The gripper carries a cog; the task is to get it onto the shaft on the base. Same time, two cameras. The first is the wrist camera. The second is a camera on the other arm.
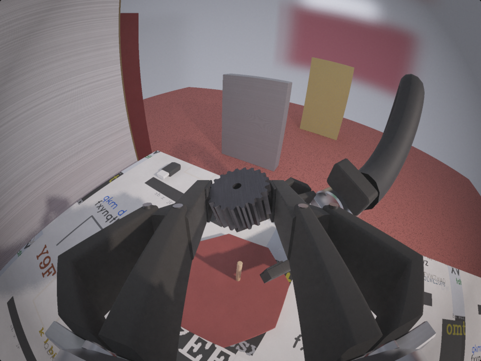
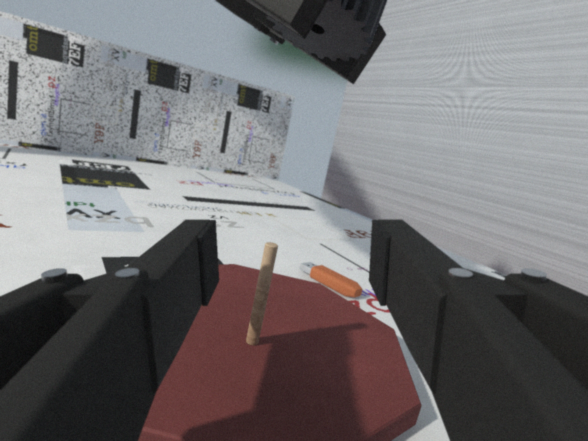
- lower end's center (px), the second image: (316, 29)

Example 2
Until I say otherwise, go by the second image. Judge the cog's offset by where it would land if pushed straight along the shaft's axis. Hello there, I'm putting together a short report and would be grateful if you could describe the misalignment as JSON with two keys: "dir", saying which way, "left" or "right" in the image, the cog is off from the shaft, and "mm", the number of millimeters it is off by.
{"dir": "right", "mm": 0.8}

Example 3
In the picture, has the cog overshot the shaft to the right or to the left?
It has overshot to the right.
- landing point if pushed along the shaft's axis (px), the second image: (273, 243)
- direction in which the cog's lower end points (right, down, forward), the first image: [0.24, 0.79, 0.57]
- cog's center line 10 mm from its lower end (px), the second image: (326, 3)
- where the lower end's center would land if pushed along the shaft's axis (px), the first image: (238, 263)

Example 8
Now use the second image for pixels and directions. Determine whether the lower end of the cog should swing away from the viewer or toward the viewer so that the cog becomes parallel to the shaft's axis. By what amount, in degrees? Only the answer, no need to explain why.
away, 14 deg
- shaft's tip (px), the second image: (271, 244)

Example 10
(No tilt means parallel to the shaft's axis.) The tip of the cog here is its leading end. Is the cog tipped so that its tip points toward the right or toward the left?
Its tip points toward the left.

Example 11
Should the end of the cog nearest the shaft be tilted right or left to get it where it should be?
right
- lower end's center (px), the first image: (243, 207)
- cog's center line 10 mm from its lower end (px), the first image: (240, 196)
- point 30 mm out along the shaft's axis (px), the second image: (286, 170)
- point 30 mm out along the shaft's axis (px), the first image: (241, 247)

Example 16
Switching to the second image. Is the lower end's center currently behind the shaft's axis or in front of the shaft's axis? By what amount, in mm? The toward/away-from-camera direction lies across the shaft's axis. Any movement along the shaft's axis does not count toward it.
behind, 1.4 mm
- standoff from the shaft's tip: 81.8 mm
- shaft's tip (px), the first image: (239, 263)
